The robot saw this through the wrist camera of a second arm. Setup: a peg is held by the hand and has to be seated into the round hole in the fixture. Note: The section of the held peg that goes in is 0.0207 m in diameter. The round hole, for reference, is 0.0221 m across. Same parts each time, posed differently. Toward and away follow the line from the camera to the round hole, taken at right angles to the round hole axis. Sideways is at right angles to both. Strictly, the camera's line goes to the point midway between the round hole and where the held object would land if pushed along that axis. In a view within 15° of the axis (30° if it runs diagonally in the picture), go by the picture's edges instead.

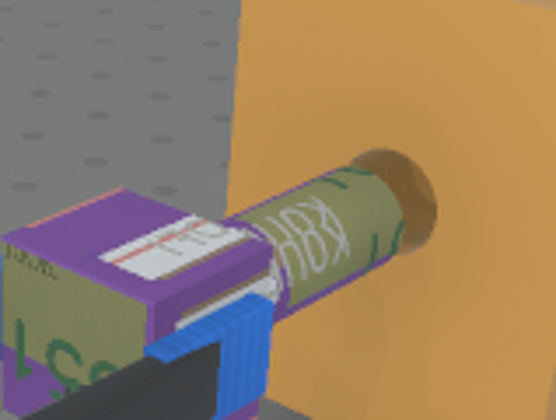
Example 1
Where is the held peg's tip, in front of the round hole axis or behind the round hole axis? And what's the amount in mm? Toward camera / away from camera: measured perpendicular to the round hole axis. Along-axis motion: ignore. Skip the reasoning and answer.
0.0 mm
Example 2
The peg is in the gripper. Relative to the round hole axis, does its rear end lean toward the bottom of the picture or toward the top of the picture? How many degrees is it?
0 degrees
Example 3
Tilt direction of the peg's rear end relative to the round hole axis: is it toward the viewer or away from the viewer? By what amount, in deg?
0 degrees

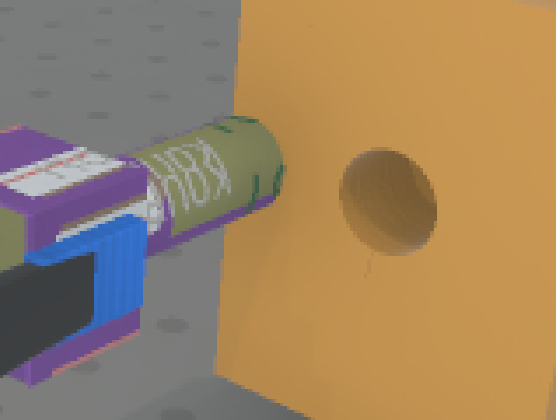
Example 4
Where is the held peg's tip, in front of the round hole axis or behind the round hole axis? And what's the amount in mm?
26.3 mm behind
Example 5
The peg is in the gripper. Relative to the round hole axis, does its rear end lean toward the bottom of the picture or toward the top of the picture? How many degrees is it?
1 degree up
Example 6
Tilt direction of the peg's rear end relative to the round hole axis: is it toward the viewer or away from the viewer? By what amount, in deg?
1 degree toward

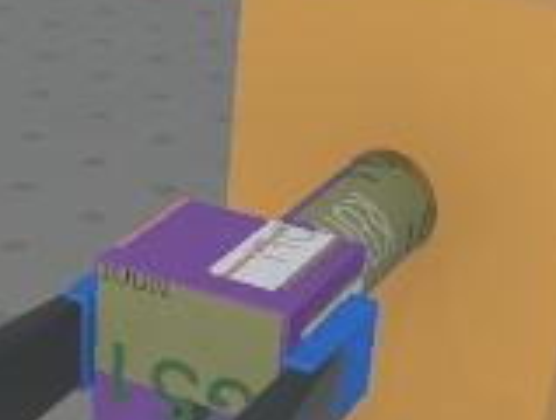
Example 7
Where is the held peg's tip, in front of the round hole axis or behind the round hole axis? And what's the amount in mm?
0.2 mm in front
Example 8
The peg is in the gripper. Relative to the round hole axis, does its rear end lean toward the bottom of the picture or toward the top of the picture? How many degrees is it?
7 degrees down
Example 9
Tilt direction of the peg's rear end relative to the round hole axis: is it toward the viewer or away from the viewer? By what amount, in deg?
9 degrees toward

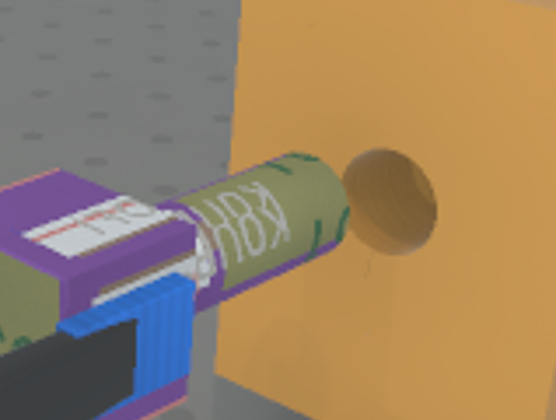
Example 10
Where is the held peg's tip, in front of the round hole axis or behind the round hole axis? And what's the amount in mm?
4.6 mm behind
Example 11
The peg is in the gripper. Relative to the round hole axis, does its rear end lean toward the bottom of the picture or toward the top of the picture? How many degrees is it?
2 degrees up
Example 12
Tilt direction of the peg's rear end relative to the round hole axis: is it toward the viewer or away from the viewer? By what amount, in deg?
2 degrees away

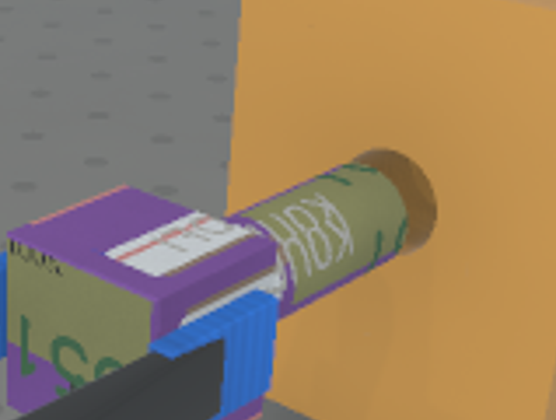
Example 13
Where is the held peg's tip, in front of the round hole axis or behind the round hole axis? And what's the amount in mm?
0.5 mm in front
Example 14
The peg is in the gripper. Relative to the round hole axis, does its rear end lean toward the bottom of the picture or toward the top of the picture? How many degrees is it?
0 degrees
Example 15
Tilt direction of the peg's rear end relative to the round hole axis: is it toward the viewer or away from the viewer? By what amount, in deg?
0 degrees

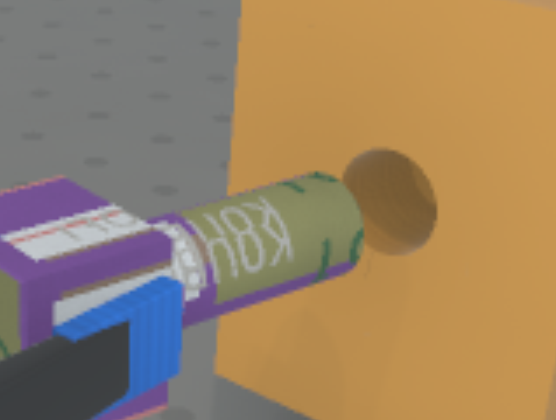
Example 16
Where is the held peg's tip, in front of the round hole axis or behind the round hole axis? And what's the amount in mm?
3.7 mm behind
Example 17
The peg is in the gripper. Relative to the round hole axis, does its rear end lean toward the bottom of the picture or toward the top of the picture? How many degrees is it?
7 degrees up
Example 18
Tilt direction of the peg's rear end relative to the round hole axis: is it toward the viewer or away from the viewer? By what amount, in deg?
10 degrees away

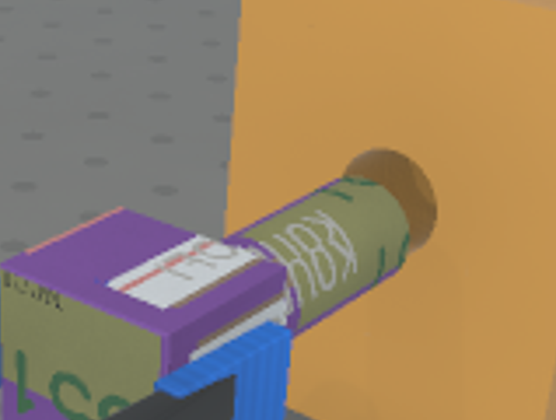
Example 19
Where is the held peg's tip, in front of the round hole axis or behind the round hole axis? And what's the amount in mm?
6.4 mm in front
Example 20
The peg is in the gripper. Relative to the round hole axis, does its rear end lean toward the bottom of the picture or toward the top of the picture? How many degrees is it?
2 degrees down
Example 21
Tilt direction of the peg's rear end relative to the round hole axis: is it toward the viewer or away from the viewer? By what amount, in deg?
2 degrees toward
